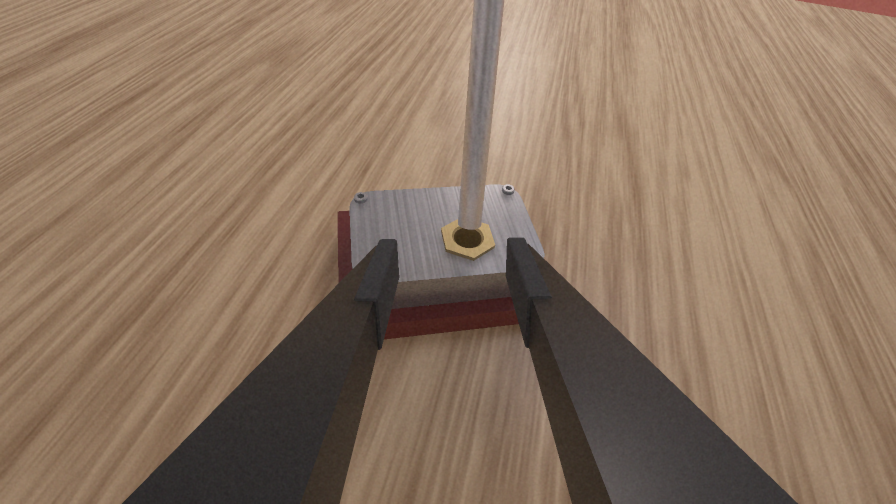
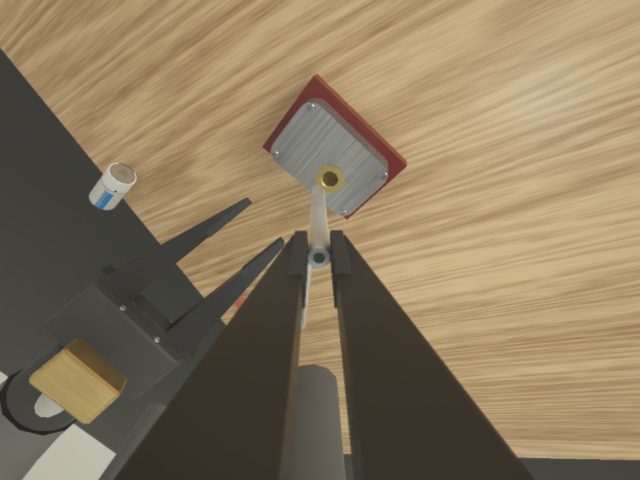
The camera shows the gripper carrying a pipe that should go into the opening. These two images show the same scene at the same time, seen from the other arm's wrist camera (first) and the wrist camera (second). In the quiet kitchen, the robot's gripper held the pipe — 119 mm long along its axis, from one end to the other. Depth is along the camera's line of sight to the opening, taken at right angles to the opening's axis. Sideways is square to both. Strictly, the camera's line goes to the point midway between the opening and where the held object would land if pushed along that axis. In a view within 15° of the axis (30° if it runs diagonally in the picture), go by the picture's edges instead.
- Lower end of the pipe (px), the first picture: [469, 223]
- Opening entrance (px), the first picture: [468, 236]
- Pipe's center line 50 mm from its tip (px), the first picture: [480, 97]
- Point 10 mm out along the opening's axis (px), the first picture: [470, 220]
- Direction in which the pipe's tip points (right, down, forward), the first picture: [-0.05, 0.85, 0.52]
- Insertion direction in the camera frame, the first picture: [-0.08, 0.66, 0.74]
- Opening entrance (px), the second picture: [329, 179]
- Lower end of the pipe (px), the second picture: [318, 191]
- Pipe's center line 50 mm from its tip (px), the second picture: [318, 209]
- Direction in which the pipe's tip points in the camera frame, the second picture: [0.00, -0.37, 0.93]
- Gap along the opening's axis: 14.8 mm
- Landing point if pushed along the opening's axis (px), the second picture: [322, 183]
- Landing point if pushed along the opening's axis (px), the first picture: [465, 248]
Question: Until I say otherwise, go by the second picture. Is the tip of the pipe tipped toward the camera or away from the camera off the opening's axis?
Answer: Away
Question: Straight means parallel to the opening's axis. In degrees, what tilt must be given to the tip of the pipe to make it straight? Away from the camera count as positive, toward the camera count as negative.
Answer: -16°
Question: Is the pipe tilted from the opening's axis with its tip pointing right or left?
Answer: Left
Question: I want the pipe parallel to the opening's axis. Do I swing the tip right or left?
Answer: Right
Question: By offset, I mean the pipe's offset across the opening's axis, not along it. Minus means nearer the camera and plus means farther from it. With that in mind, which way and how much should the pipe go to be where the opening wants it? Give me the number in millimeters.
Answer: -5.7 mm
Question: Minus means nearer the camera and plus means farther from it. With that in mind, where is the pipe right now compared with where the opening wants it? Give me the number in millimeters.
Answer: +5.7 mm
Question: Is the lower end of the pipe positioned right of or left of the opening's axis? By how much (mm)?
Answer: Left, 4.4 mm
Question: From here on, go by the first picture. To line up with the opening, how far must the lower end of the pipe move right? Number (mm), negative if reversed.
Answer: 0.2
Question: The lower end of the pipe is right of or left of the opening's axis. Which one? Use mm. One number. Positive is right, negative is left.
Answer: -0.2
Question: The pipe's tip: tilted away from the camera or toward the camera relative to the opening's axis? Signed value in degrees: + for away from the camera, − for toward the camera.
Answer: -17
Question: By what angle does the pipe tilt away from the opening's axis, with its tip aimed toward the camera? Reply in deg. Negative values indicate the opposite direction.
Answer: 17
